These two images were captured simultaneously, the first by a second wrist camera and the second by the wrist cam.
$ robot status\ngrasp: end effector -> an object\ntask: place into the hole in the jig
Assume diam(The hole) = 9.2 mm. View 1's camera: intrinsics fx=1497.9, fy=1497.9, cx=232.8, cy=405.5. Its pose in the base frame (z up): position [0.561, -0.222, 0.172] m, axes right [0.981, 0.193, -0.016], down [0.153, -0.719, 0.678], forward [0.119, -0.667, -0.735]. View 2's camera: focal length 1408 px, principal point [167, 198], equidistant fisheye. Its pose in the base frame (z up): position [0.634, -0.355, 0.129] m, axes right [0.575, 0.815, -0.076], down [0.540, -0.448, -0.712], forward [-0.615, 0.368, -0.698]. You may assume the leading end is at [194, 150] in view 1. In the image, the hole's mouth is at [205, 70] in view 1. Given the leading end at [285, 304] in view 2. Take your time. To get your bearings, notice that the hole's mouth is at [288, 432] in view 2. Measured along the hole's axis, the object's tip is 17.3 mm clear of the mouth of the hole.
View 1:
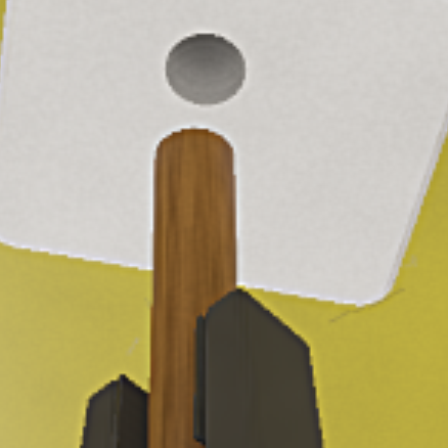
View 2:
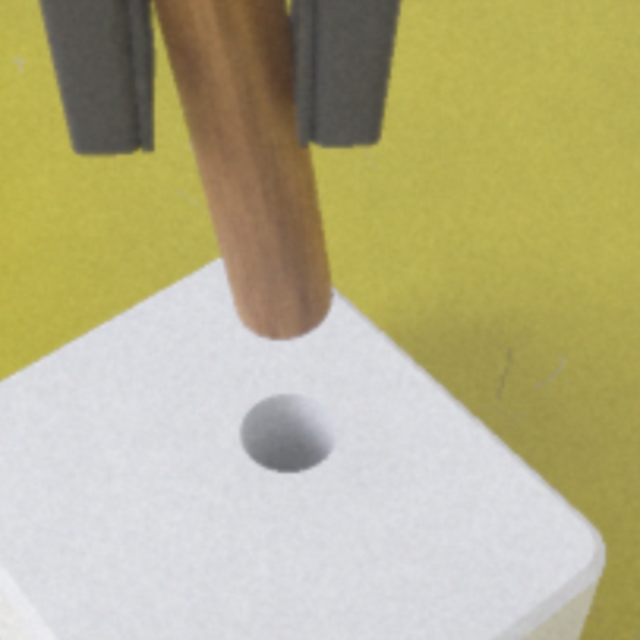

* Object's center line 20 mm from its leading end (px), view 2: [254, 160]
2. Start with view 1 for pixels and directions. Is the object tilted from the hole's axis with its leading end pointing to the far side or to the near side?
Near side
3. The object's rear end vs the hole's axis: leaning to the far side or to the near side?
Far side
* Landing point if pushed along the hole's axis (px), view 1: [200, 65]
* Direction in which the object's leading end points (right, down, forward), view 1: [-0.02, -0.80, 0.60]
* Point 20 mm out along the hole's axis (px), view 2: [286, 290]
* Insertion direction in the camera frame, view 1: [0.02, -0.68, 0.74]
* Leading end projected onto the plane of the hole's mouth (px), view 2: [287, 425]
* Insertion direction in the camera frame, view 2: [0.08, 0.71, 0.70]
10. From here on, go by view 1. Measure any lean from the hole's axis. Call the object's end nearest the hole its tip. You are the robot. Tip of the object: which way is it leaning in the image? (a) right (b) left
b
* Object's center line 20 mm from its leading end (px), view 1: [194, 296]
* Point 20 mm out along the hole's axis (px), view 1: [199, 169]
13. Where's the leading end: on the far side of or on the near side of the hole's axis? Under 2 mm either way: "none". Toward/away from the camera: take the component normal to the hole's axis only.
none
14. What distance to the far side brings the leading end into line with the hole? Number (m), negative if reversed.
+0.0005
